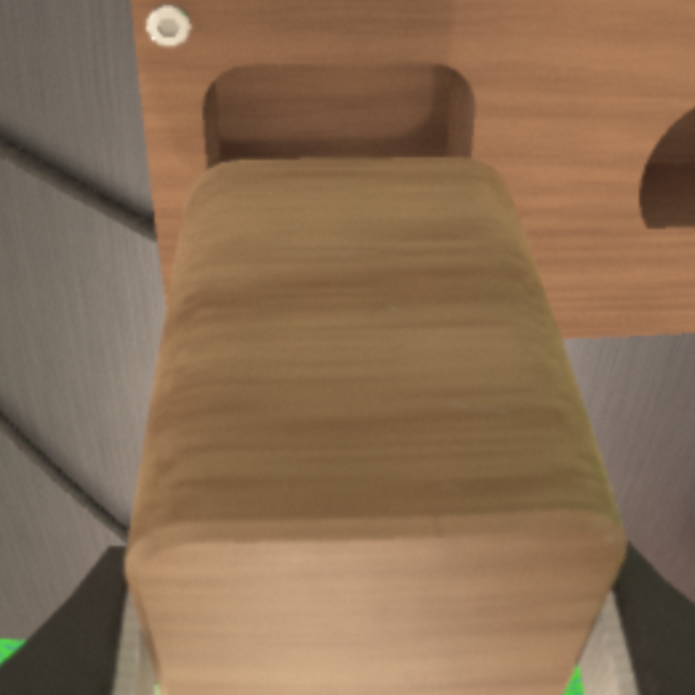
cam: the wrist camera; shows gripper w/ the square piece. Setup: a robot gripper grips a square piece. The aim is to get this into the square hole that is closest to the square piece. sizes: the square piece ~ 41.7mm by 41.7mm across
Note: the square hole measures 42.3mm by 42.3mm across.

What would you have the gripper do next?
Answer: It's lined up and straight, so push it straight in.
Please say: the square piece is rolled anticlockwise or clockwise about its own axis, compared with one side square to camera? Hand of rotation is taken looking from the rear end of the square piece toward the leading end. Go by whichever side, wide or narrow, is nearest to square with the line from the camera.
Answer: clockwise
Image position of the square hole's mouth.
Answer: (339, 183)
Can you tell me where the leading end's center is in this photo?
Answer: (346, 287)
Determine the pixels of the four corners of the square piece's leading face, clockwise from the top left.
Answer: (190, 164), (504, 160), (474, 387), (213, 392)
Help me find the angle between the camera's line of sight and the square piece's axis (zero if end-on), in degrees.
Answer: 38.0 deg
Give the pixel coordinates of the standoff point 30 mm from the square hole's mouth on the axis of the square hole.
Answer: (348, 300)
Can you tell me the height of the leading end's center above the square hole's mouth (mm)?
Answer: 27.5 mm
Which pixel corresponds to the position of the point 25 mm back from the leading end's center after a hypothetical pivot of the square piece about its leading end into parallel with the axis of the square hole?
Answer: (356, 420)
